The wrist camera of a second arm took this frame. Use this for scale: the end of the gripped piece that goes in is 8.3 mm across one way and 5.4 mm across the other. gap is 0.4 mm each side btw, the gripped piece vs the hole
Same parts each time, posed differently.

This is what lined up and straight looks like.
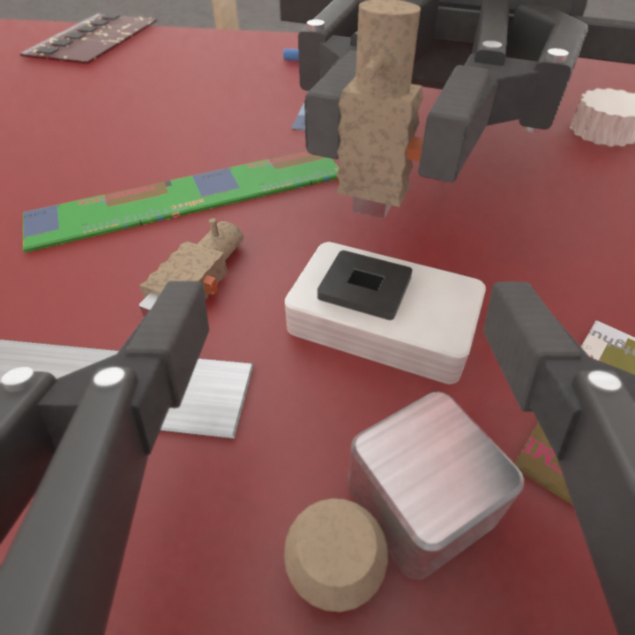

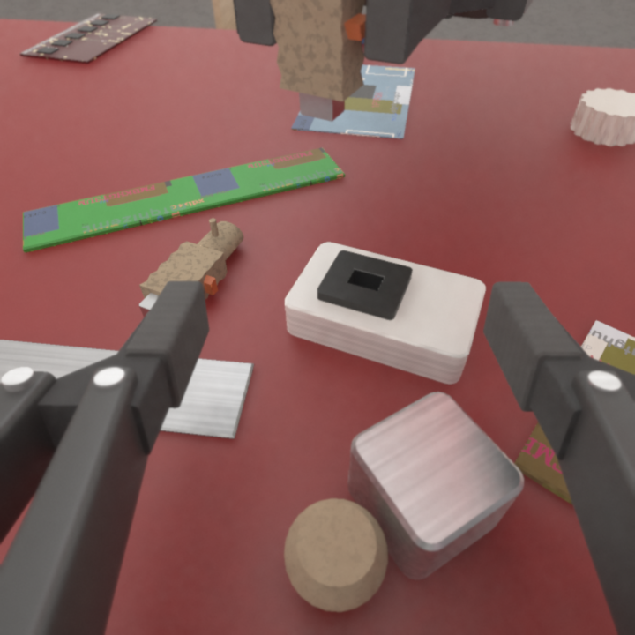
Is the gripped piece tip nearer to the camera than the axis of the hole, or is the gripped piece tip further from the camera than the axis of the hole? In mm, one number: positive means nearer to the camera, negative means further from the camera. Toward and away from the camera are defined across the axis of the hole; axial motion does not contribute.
-3.3
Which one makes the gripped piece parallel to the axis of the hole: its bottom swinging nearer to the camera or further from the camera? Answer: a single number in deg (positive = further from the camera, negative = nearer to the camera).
-1
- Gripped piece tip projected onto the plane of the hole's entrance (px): [323, 270]

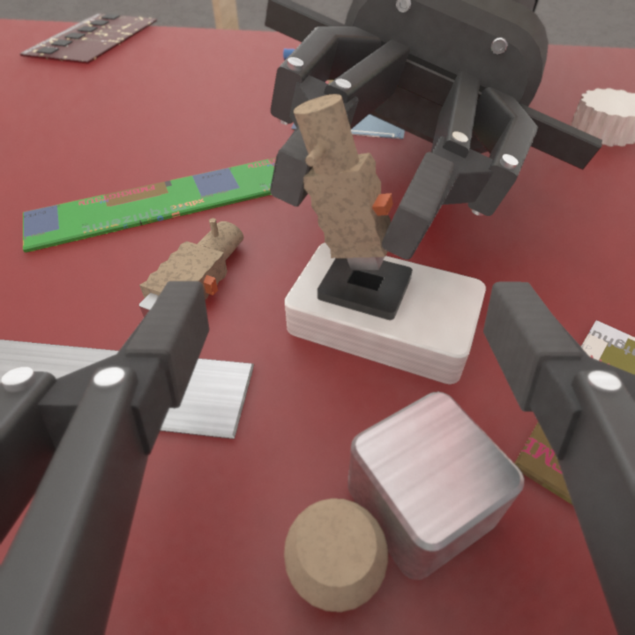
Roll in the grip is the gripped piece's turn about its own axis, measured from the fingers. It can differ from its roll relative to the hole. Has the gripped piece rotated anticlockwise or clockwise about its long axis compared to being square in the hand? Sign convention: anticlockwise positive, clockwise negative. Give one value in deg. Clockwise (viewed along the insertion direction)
0
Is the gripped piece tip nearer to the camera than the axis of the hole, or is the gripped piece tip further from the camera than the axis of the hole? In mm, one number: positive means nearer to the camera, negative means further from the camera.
1.3
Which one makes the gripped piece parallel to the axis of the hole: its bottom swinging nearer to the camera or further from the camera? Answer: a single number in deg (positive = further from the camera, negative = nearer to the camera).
4
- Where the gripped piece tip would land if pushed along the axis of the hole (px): [366, 282]

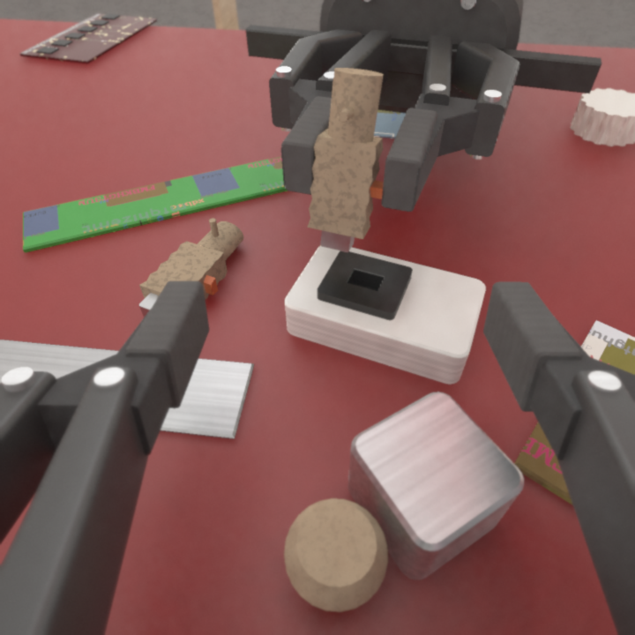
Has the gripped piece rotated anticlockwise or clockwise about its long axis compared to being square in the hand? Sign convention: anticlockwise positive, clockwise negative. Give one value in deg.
0
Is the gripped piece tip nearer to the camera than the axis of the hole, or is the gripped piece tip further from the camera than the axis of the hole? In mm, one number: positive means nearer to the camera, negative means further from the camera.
-4.3
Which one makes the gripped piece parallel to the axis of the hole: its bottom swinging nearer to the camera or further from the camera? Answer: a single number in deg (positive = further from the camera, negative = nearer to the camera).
13
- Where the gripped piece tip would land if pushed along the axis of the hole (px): [336, 268]

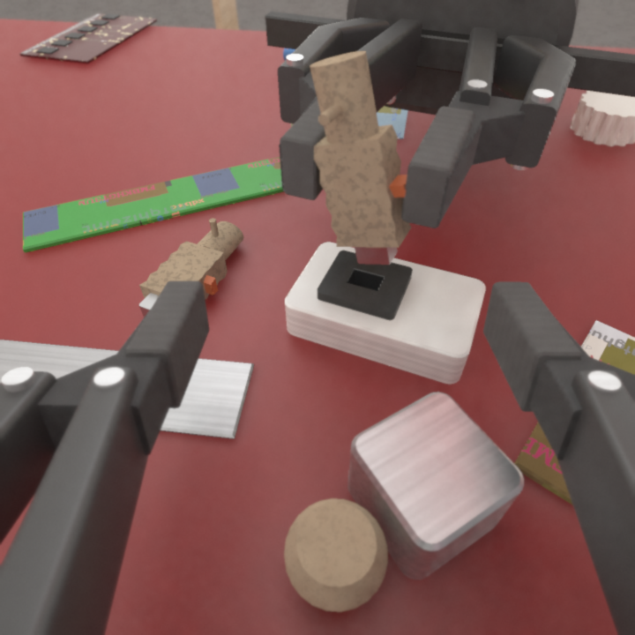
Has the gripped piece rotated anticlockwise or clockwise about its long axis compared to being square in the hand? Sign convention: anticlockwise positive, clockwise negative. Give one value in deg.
-3
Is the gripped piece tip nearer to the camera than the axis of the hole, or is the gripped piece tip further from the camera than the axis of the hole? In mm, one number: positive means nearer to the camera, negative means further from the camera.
12.0
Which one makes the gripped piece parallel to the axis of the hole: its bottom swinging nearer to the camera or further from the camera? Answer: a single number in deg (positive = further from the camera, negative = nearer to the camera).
10
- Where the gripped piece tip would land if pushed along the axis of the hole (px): [372, 310]

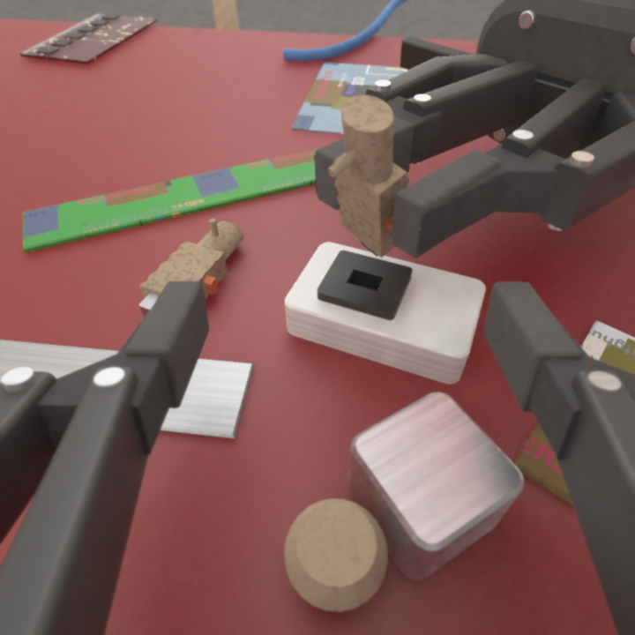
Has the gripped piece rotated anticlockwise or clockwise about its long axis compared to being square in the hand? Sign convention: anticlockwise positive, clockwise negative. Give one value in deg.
-2
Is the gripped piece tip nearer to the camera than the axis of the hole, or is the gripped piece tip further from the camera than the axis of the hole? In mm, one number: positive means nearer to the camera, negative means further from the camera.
-3.9
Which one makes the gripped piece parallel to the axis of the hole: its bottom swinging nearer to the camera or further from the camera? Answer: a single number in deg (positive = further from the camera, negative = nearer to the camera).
-18
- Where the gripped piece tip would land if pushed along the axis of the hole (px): [370, 270]

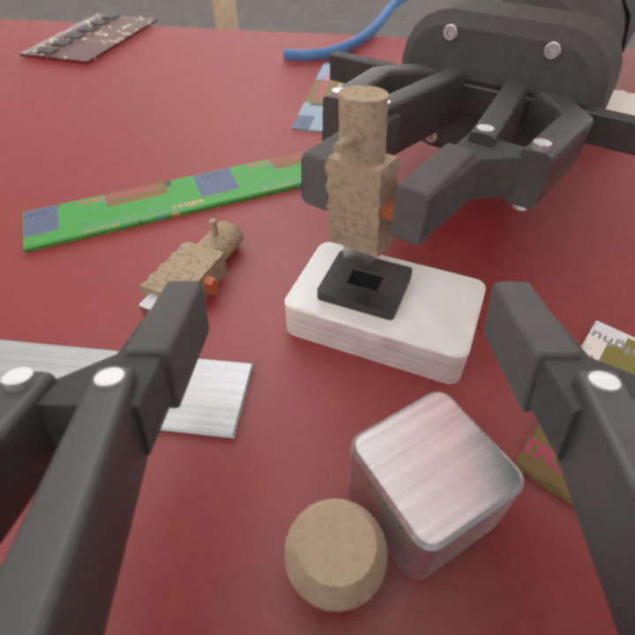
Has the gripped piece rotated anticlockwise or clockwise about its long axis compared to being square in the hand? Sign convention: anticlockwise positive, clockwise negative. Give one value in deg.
0
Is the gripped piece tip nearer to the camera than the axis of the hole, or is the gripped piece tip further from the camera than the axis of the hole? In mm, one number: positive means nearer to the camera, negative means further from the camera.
-1.9
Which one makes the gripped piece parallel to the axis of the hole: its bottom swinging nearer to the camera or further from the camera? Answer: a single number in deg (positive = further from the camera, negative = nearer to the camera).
2
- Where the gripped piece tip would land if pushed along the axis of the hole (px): [359, 274]

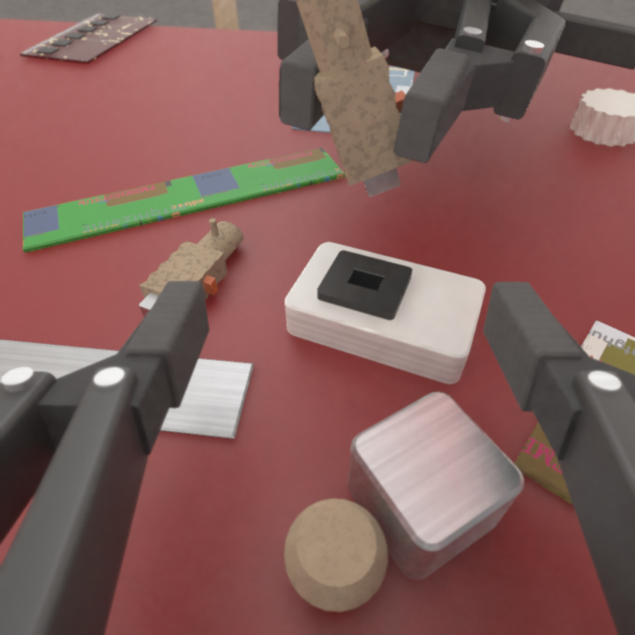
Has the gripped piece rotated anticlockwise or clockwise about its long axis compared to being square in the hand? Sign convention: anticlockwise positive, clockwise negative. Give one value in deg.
30
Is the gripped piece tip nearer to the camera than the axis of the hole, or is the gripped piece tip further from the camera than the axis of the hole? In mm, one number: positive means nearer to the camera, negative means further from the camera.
-4.1
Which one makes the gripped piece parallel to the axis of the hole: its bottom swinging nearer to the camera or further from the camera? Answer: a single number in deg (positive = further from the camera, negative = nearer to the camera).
2
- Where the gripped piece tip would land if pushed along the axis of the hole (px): [374, 270]
